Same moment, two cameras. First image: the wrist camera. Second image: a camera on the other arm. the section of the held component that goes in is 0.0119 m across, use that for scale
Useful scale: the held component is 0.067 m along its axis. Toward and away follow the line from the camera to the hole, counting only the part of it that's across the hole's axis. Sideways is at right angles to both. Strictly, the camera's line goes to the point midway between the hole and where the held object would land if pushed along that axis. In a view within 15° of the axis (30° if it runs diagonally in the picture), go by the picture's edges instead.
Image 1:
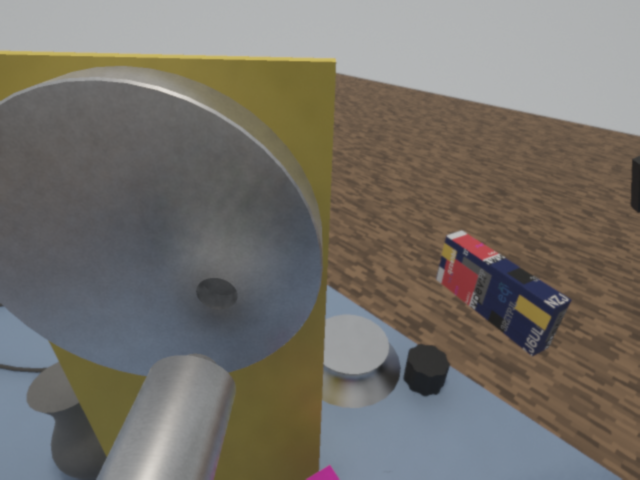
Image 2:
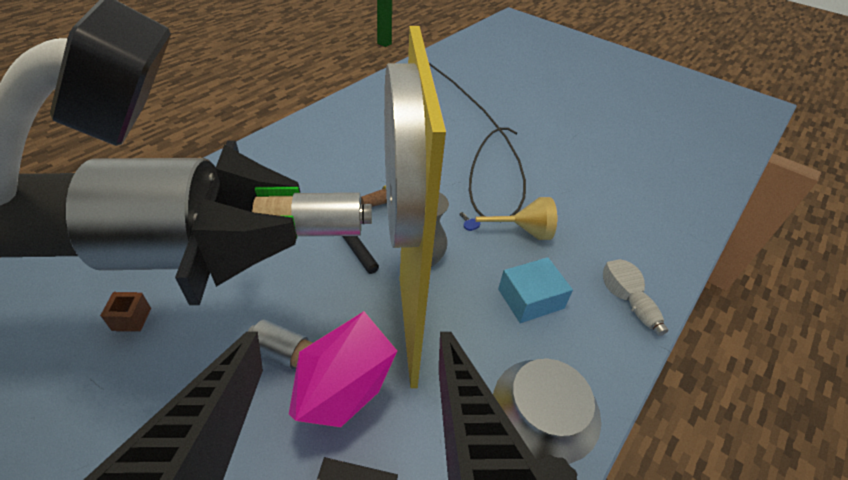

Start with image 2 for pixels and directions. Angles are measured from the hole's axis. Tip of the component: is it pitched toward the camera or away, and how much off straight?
Toward, 3°
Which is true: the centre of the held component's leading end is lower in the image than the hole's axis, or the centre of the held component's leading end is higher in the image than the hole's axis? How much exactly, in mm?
lower, 11 mm
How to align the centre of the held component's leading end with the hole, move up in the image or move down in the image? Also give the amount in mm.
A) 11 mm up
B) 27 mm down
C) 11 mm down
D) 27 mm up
A
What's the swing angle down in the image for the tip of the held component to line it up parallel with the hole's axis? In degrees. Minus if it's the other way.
-1
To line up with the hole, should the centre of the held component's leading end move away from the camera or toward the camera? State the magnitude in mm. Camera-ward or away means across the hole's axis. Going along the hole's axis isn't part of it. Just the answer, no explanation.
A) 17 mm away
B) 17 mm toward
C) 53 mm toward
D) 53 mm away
B
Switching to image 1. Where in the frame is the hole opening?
[217, 294]
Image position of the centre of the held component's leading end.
[199, 365]
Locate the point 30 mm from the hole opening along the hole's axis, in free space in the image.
[190, 375]
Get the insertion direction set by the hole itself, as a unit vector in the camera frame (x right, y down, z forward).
[0.00, -0.54, 0.84]
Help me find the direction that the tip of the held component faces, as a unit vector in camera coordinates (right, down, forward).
[0.05, -0.56, 0.83]
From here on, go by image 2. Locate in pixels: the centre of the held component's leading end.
[371, 214]
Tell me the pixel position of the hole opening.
[391, 194]
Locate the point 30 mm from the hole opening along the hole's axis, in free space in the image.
[337, 196]
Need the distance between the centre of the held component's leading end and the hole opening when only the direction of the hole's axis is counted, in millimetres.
11 mm
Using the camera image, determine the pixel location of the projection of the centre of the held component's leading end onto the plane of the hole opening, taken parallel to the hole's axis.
[390, 213]
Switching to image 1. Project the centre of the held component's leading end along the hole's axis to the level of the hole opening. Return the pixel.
[207, 339]
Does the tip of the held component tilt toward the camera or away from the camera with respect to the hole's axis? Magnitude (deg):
toward, 2°
